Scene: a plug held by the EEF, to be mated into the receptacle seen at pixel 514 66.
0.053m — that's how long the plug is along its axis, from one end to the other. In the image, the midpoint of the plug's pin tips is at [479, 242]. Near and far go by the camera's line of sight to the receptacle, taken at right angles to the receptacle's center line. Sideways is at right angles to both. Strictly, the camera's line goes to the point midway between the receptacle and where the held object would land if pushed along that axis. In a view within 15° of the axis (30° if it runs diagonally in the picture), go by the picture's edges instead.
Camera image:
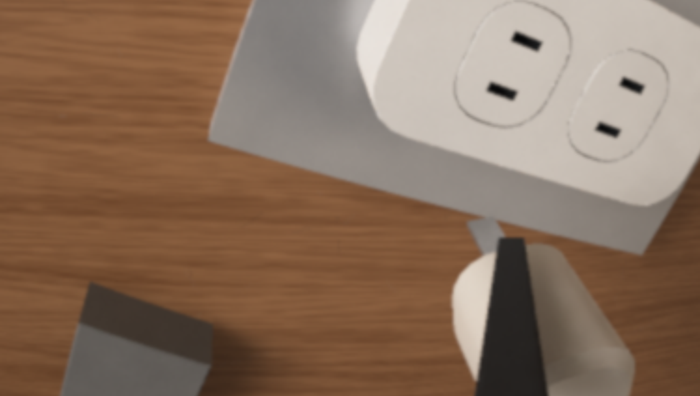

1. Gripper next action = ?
Swing the plug's rear end 3° towards the camera, pivoting on its leading end. Twist it 27° clockwise, as seen from its rear end. Shift the plug 29 mm right and 27 mm towards the camera. Then slide it straight in.

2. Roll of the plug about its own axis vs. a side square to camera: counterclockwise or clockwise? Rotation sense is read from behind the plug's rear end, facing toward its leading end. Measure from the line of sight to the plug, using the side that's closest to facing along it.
clockwise

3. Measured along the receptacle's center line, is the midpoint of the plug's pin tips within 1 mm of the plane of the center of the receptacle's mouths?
no
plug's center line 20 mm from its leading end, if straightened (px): [507, 296]
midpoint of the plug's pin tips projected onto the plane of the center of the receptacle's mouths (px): [466, 216]
